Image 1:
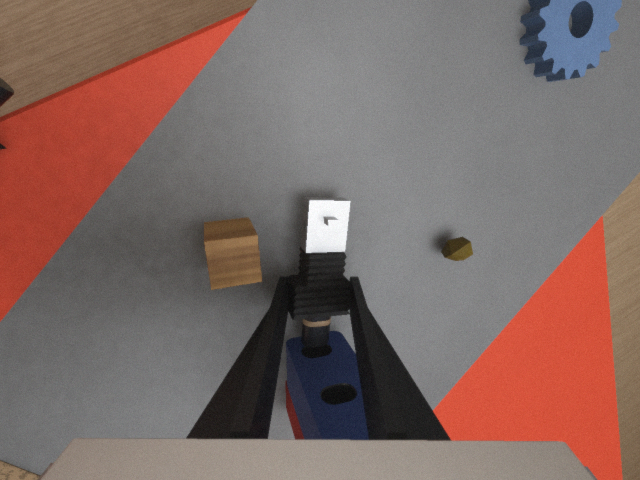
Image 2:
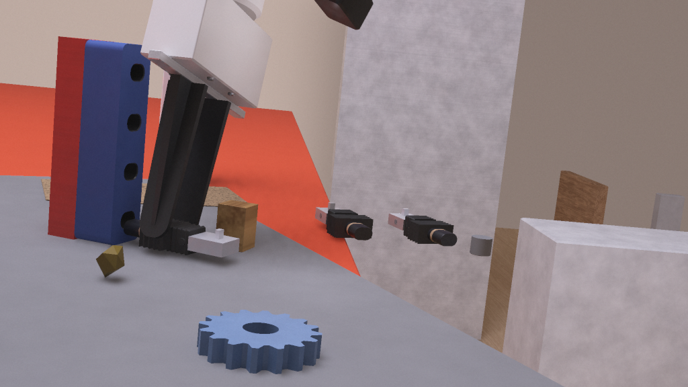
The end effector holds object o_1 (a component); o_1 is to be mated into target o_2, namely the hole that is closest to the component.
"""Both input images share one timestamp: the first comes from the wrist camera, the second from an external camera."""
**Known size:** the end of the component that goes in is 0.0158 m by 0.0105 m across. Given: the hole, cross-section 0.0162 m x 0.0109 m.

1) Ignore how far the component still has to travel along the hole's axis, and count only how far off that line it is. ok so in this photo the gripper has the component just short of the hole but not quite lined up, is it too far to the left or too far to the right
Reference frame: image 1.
too far to the left
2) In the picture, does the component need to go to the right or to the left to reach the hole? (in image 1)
It needs to go to the right.
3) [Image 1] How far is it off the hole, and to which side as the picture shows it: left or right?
1 mm to the left
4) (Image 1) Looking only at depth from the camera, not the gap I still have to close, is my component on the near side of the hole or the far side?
It's on the far side.
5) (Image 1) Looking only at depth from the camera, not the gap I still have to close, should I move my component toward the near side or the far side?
Toward the near side.
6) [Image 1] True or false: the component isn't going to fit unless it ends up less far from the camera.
True
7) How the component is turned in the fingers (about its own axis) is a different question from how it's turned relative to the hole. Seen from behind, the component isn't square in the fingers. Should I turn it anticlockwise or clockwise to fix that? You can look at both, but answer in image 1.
clockwise
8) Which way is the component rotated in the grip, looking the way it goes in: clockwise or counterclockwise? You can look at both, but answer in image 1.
counterclockwise
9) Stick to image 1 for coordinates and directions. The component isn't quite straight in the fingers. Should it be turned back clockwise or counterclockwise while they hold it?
It should be turned back clockwise, 19 degrees.
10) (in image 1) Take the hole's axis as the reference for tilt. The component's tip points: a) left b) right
a
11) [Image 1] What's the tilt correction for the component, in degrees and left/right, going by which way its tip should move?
4° right
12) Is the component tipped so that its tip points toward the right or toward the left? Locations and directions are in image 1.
Its tip points toward the left.
